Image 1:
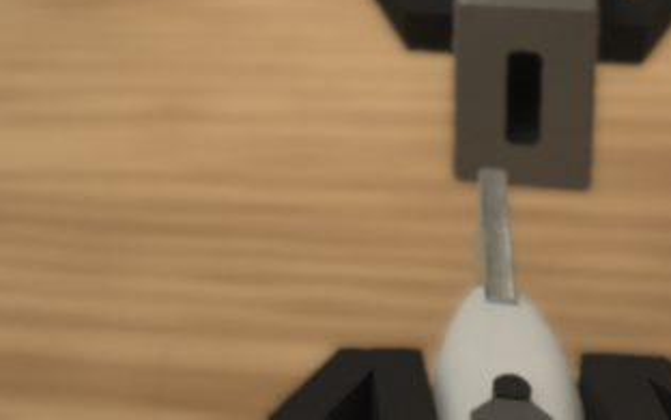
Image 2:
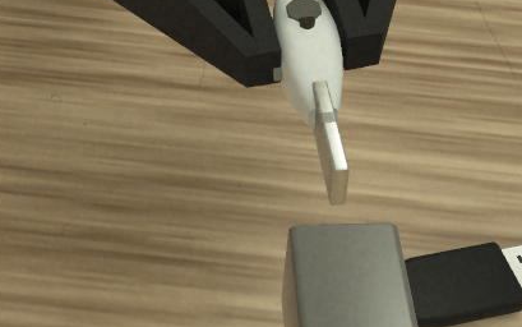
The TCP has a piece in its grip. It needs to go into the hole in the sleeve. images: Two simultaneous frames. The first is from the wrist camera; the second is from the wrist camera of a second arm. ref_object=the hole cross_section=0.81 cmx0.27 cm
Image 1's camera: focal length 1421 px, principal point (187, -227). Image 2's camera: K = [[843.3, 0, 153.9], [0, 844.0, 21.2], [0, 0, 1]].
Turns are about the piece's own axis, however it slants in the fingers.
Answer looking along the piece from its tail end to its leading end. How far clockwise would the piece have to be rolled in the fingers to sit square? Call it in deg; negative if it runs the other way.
0
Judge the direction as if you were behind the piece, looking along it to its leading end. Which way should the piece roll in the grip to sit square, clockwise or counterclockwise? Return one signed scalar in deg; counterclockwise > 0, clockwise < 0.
0
